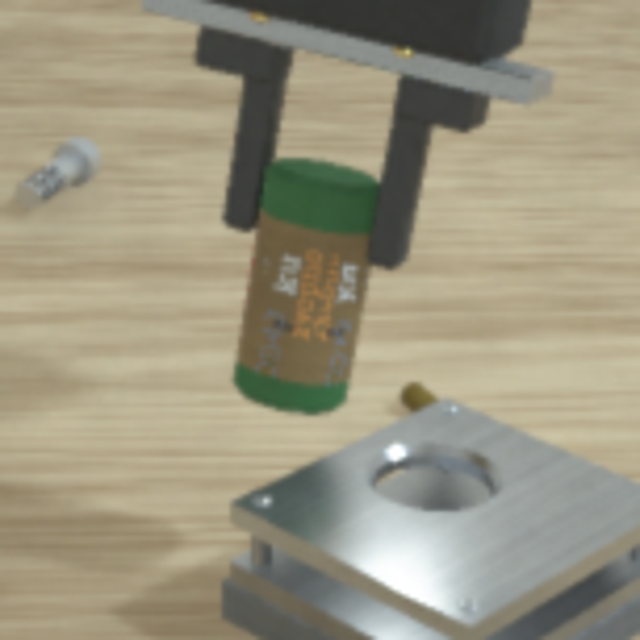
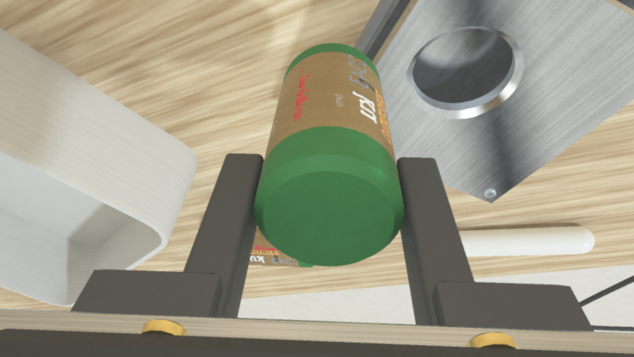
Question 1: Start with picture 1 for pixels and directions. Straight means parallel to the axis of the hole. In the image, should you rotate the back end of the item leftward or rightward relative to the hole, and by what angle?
Leftward, 8°
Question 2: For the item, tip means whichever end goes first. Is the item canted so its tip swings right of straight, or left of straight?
Left
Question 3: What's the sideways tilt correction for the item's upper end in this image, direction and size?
Left, 8°
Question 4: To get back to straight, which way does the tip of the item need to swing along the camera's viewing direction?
Away from the camera
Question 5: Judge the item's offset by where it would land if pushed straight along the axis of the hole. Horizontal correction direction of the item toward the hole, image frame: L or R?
R
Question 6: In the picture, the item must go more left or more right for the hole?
More right
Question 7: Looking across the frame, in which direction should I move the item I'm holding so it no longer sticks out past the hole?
To the right.
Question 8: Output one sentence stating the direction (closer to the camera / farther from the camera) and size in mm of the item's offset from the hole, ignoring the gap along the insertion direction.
The item is 14 mm farther from the camera.
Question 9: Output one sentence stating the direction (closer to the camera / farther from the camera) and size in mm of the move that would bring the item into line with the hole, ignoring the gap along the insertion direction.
Move it 14 mm closer to the camera.
